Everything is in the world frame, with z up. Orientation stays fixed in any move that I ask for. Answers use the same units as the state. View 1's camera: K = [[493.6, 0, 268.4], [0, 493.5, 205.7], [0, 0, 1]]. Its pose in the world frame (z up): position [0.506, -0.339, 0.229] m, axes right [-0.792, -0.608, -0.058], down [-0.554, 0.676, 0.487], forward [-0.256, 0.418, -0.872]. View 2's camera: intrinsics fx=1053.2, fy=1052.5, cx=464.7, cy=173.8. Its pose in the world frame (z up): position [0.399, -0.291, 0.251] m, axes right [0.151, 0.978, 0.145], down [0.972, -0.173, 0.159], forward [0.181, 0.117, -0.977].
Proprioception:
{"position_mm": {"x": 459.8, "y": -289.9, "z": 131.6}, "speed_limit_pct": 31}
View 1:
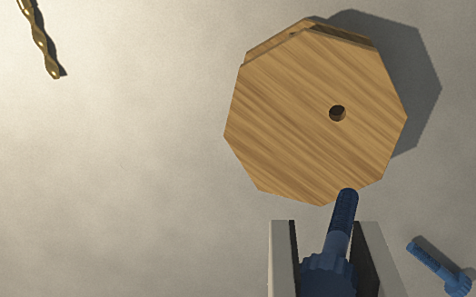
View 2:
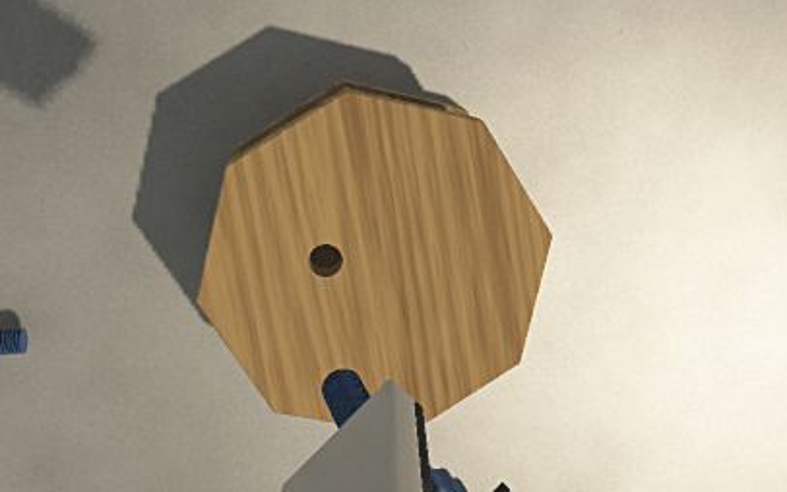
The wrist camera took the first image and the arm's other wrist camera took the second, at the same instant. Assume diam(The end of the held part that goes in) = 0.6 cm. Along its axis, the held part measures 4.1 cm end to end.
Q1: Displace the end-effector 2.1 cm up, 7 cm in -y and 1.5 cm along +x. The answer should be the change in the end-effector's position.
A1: {"x": 15.0, "y": -70.0, "z": 21.0}

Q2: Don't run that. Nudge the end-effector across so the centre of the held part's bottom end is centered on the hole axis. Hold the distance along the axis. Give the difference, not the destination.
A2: {"x": -1.1, "y": -0.9, "z": 0.0}
